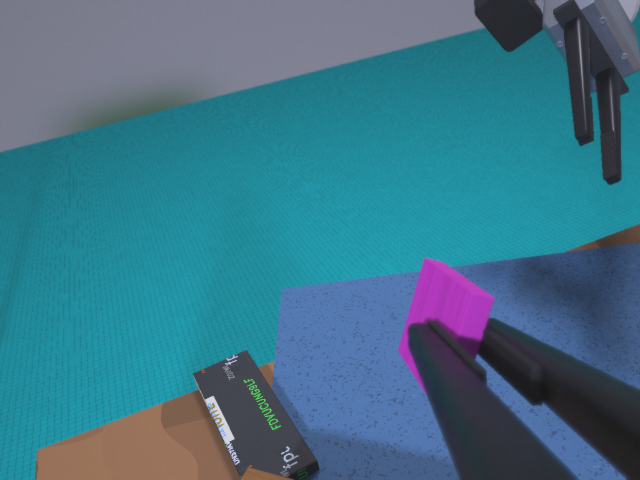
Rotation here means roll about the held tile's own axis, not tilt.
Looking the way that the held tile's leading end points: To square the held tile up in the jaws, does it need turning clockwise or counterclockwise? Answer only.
Counterclockwise
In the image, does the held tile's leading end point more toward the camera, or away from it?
Away
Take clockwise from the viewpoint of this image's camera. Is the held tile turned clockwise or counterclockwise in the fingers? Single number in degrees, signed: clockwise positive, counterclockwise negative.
17
